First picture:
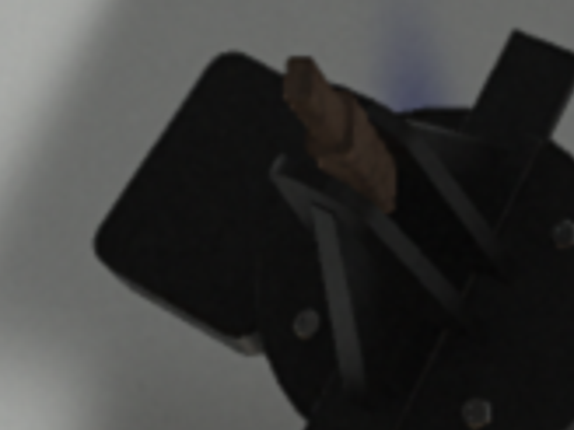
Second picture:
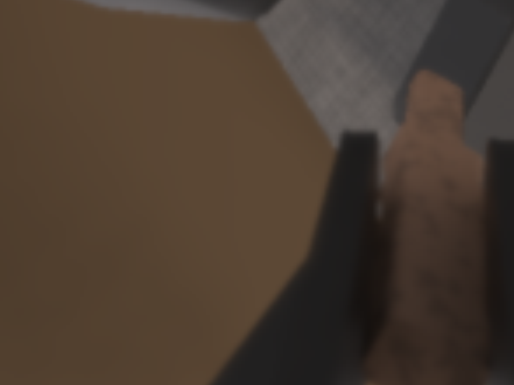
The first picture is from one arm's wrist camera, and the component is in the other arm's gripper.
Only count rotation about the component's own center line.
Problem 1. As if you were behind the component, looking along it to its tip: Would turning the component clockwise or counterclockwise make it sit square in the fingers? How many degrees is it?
counterclockwise, 27°
